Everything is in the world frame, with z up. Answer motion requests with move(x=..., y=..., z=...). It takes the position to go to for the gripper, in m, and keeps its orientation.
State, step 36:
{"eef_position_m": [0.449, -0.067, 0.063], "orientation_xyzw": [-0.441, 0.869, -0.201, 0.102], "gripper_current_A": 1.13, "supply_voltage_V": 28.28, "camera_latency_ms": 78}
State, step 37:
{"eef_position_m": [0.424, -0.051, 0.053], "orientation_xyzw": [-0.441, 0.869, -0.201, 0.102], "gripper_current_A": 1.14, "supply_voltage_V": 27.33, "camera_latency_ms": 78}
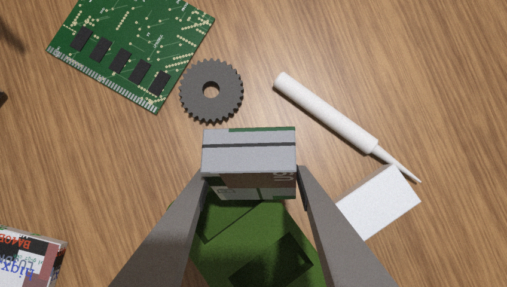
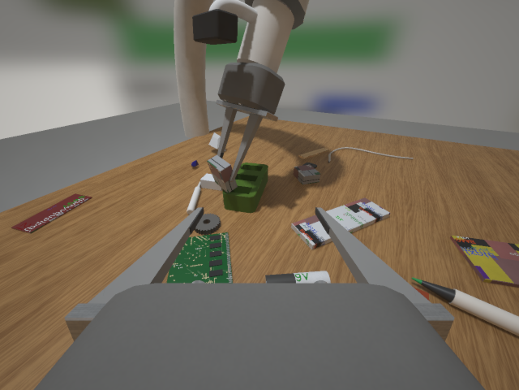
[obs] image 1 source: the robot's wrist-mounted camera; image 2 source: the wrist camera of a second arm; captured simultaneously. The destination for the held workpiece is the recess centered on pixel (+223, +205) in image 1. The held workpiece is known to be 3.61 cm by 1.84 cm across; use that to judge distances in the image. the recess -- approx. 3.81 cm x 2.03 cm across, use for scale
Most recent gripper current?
1.14 A
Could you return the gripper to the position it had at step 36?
move(x=0.449, y=-0.067, z=0.063)
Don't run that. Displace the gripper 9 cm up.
move(x=0.424, y=-0.051, z=0.143)
